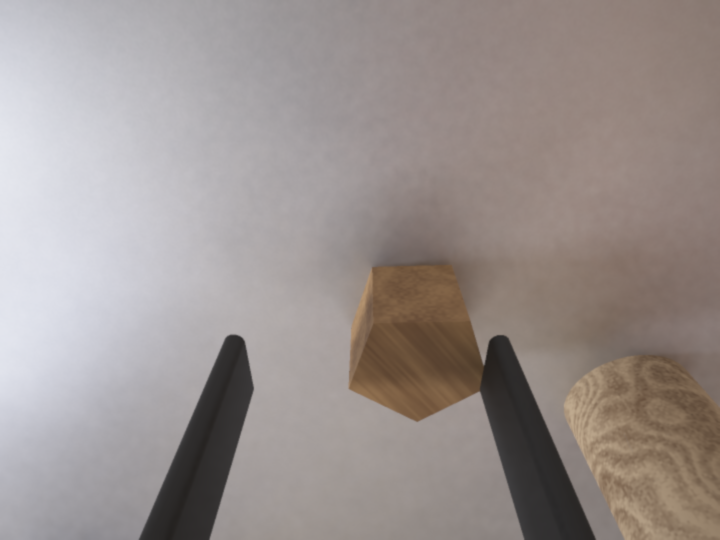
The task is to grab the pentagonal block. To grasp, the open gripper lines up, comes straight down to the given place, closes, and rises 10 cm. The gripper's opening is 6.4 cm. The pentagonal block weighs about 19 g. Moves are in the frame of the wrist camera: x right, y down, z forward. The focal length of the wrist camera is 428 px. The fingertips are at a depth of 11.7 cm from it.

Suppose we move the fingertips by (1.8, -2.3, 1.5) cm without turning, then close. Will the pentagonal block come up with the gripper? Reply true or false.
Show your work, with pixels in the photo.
Open fingertips: (320, 279) and (528, 279)
Their height above the table: 0.5 cm
Way in: clear.
The fingers overlap it by 2.4 cm from their tips.
Width at the pads: 3.1 cm
Once gripped, the pads press on it about 20° from head-on.
Weight: about 19 g
Center of mass: (414, 337), 1.3 cm horizontally from the middle of where it's gripped
The pads can hold that.
Answer: true
